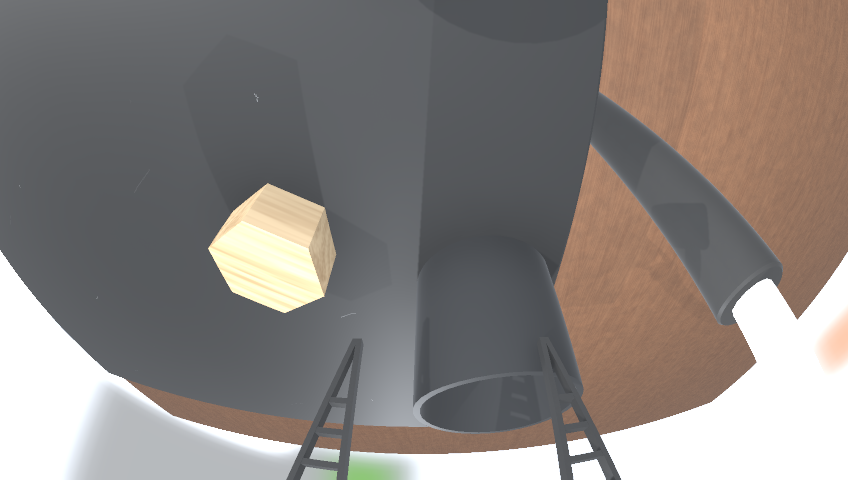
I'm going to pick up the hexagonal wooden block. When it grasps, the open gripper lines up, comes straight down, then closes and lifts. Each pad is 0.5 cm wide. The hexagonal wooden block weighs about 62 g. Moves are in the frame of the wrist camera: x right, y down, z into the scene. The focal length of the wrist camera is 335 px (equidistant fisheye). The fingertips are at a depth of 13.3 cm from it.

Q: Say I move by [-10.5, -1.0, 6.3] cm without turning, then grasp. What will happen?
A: A finger catches its edge, and pushes it aside.

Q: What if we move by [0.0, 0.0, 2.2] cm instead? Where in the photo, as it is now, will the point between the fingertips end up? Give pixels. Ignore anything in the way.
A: [448, 329]

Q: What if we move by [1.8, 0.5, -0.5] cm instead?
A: [497, 357]

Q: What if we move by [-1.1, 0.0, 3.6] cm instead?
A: [425, 322]

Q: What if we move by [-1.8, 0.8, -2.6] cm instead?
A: [404, 386]
